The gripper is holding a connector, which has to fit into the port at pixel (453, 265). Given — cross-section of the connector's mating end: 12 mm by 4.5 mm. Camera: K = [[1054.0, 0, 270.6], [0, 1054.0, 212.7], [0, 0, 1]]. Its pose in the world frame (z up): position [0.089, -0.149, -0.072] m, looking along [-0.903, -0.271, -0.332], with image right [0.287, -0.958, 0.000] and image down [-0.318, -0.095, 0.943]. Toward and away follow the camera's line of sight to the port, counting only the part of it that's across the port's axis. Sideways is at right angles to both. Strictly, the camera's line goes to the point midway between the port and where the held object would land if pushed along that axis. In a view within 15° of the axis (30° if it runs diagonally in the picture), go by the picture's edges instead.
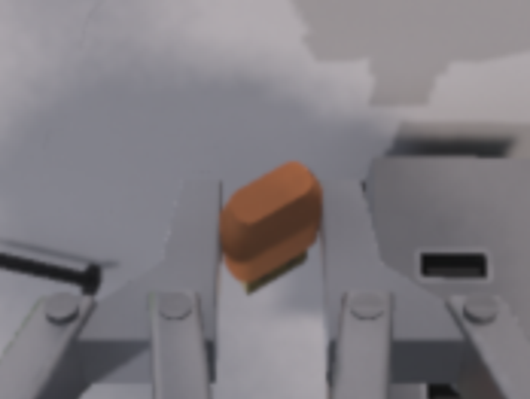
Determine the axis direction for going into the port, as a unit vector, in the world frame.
[-0.97, -0.25, 0.00]

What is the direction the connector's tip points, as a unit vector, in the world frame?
[-0.96, -0.29, 0.00]

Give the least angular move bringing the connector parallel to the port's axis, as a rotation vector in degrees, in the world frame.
[0, 0, -2]

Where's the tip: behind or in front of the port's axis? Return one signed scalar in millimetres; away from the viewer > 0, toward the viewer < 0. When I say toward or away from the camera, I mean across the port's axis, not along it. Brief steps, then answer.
Tip at [271, 268], port at [453, 265]
Gap along the axis ≈ 8.1 mm
Pushed straight in, it lands at [269, 280]
Its miss has a component of 86.8 px toward the viewer
Scale that way ≈ 5.26 px/mm
Offset = 86.8 / 5.26 = 16.5 mm
Answer: -16.5

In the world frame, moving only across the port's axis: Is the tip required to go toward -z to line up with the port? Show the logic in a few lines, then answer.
Move to the right ≈ 29.5 mm, along [0.23, -0.89, 0.40]
Move away from the viewer ≈ 16.5 mm, along [0.10, -0.39, -0.92]
z: 29.5 × 0.4 + 16.5 × -0.92 = -3.4 mm
Answer: yes

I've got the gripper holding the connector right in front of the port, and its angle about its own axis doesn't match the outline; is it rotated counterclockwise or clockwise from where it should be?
It's rotated 31° counterclockwise from where it should be.

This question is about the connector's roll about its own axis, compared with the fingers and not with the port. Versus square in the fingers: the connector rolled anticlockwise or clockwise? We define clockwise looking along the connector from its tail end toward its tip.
anticlockwise
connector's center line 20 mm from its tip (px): [271, 231]
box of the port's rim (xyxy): [419, 252, 488, 278]
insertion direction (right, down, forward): [-0.04, 0.33, 0.94]
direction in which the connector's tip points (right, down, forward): [0.00, 0.33, 0.94]
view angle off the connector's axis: 16°
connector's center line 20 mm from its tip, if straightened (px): [275, 231]
